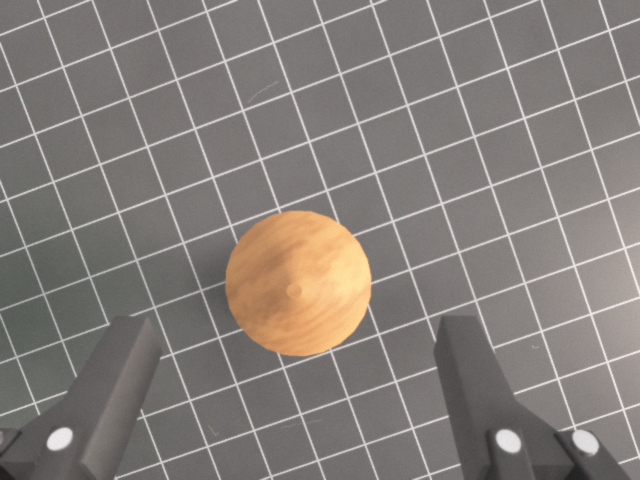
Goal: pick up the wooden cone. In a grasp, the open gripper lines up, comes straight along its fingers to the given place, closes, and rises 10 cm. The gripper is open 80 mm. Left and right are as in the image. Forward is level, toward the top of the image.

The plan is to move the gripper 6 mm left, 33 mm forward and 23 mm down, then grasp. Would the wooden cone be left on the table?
Yes

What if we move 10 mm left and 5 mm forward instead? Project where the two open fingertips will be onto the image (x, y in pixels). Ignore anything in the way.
[120, 317] and [401, 316]

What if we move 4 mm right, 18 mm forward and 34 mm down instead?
[204, 262] and [425, 261]

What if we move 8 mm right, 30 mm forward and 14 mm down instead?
[196, 228] and [451, 226]

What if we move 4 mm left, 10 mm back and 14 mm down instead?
[161, 354] and [411, 354]
